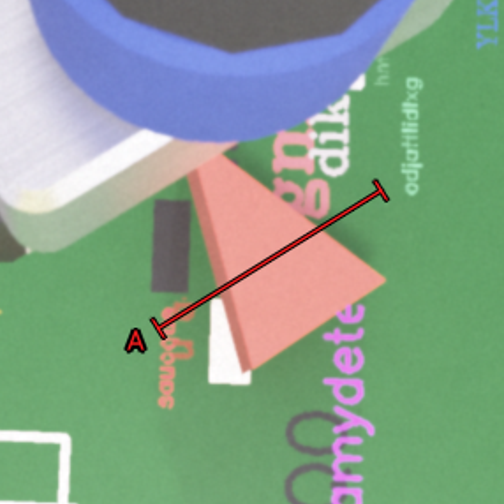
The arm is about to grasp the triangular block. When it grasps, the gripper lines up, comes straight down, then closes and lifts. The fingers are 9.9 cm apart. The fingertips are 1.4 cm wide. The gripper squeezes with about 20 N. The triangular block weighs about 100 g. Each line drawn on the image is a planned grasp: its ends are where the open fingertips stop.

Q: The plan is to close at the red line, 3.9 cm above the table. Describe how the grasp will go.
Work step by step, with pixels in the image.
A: Open fingertips: (158, 328) and (380, 190)
Way in: clear.
The fingers overlap it by 0.4 cm from their tips.
Width at the pads: 4.3 cm
Once gripped, the pads press on it about 20° from head-on.
Weight: about 100 g
Center of mass: (268, 265), 0.1 cm horizontally from the middle of where it's gripped
The pads can hold that.
Answer: It's held firmly, and lifts cleanly.
